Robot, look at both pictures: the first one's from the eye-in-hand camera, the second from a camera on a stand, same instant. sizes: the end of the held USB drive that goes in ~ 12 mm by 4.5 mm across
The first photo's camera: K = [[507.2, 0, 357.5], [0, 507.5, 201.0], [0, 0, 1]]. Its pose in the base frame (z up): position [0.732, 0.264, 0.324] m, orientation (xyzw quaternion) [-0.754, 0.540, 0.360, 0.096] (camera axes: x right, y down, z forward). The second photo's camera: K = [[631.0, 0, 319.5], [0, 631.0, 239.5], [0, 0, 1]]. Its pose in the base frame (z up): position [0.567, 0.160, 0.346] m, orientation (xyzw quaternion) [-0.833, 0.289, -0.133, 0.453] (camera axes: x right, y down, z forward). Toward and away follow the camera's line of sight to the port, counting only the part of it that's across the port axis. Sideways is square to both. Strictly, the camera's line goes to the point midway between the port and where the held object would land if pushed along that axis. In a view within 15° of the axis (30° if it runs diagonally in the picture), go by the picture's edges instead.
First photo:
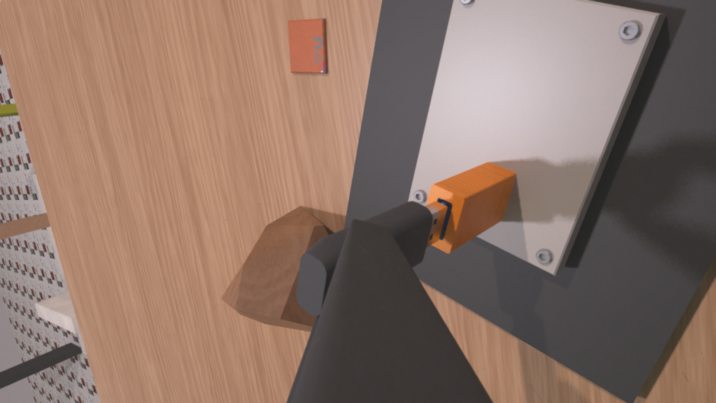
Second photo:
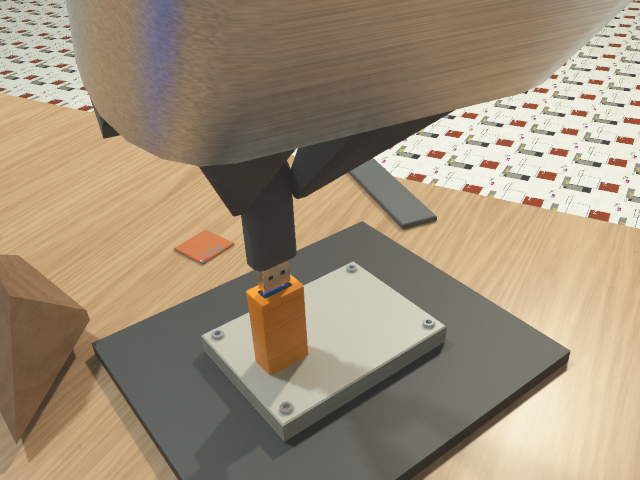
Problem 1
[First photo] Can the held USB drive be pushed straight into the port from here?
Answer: Yes. It's lined up and straight, so slide it straight in.
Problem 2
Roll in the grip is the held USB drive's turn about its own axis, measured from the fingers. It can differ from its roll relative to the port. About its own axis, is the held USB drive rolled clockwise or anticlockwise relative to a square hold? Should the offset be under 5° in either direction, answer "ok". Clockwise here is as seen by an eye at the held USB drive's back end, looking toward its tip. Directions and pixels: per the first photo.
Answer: Anticlockwise
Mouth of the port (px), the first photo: (440,219)
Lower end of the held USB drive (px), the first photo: (437,221)
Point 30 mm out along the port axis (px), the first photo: (380,250)
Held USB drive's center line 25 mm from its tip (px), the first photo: (387,246)
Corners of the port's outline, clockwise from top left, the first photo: (438,198), (451,204), (442,239), (429,233)
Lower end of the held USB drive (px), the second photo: (274,284)
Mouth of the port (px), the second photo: (275,288)
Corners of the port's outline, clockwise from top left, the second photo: (257,291), (284,279), (291,285), (264,298)
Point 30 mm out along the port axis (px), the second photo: (268,221)
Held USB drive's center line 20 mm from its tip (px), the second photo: (270,240)
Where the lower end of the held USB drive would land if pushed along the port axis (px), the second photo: (275,288)
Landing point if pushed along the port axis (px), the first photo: (440,219)
